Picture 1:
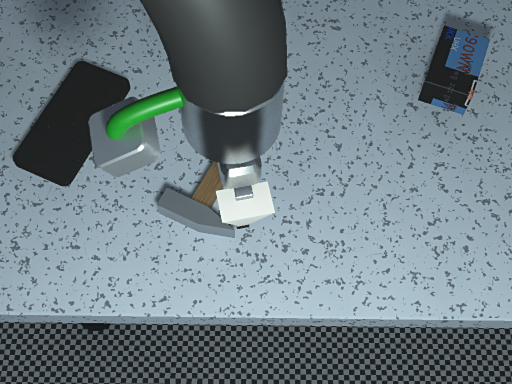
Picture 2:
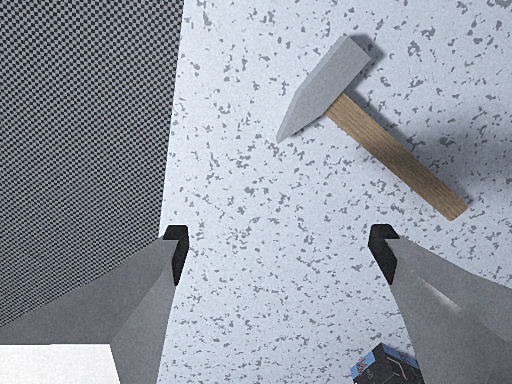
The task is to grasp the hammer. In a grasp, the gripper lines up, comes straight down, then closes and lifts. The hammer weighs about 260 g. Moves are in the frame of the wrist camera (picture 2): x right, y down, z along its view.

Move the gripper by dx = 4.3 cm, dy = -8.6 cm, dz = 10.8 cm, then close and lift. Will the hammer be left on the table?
No

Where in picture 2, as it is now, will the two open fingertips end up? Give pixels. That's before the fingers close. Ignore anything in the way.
(280, 96) and (377, 96)
